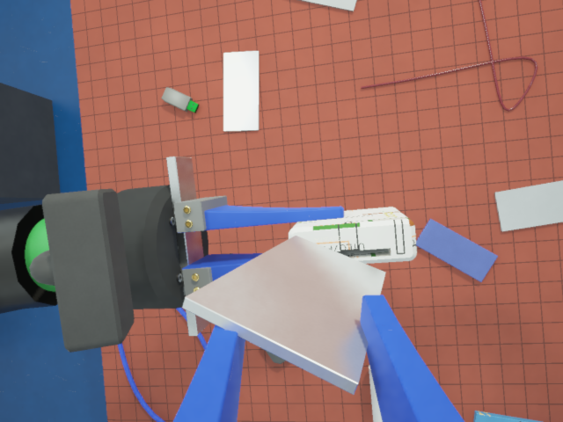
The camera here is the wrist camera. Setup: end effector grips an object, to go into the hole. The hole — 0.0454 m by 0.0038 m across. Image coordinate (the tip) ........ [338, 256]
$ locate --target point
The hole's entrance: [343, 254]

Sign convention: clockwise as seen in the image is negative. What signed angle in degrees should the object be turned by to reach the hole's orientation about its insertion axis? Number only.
25

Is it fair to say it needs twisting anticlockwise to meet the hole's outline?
Yes

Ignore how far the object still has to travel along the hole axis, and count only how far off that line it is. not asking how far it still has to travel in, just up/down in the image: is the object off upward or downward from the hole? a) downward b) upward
b

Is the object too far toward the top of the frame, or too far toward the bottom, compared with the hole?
Too far toward the top

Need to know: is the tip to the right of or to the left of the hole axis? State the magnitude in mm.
Left, 2.5 mm

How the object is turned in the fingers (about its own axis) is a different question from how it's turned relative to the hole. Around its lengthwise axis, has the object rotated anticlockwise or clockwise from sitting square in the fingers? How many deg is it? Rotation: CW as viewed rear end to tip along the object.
Clockwise, 19°

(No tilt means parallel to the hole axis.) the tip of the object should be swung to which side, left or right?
left

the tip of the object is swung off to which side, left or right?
right

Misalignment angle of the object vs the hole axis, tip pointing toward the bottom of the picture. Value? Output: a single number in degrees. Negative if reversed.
0

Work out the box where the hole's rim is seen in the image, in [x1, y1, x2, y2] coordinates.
[298, 248, 391, 261]

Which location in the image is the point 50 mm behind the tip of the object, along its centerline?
[312, 285]

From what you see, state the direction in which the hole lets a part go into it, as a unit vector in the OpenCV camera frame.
[0.16, -0.10, 0.98]

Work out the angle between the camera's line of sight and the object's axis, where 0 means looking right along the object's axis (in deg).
16°

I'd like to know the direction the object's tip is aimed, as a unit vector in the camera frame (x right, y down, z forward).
[0.31, -0.10, 0.95]

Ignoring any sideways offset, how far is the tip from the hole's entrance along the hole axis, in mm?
Hard to tell from nearly end-on: about 4 to 25 mm. A side view would settle it.

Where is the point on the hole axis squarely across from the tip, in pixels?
[343, 260]

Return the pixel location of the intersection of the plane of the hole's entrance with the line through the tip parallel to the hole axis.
[338, 250]

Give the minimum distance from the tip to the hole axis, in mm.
3.3 mm
